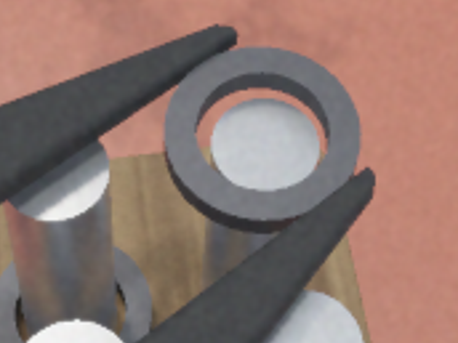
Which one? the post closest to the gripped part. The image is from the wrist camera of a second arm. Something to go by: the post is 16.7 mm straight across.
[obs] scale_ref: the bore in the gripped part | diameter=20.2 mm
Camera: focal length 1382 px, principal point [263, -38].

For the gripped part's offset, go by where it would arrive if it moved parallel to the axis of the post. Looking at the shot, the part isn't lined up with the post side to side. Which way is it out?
Left
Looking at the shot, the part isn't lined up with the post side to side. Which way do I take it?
Right
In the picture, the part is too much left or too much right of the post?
Too much left
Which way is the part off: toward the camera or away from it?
Toward the camera, 0.9 mm.
